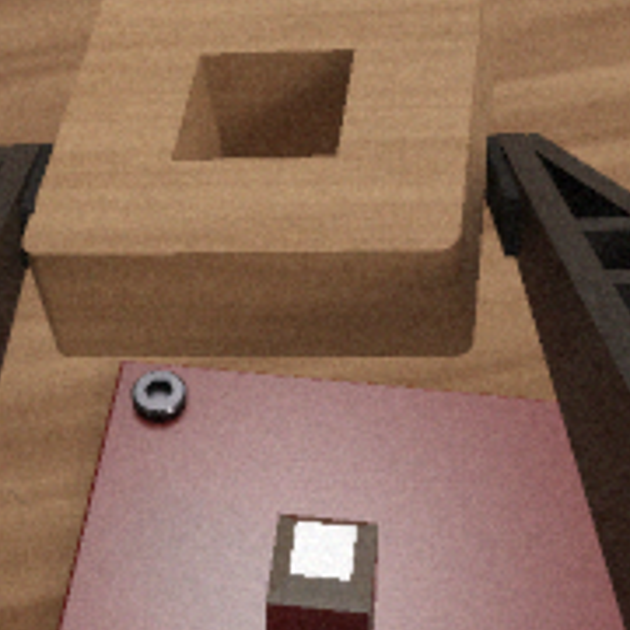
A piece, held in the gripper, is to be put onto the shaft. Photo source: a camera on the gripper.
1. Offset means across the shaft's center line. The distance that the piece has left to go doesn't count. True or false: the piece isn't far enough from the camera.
False
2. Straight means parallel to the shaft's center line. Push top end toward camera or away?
toward
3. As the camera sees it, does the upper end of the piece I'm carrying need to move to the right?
Yes
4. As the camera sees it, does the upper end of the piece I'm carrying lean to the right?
No
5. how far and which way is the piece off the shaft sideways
3.0 mm left
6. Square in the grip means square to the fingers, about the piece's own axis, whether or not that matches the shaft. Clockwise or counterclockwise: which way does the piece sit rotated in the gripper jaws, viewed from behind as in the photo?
Clockwise
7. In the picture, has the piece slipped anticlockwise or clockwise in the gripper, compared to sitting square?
clockwise
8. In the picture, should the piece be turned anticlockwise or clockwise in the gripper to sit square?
anticlockwise
